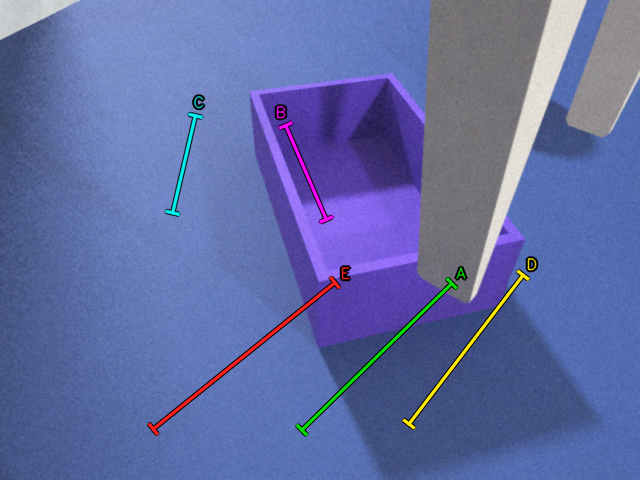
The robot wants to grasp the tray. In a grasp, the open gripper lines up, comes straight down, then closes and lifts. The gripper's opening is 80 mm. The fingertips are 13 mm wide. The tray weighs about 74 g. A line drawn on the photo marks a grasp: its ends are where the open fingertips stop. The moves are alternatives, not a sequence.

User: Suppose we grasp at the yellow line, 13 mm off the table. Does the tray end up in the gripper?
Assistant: No.

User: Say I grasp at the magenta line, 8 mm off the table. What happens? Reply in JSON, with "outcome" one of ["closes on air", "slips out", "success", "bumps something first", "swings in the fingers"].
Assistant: {"outcome": "success"}

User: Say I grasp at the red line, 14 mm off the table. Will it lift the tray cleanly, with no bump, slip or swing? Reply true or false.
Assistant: true
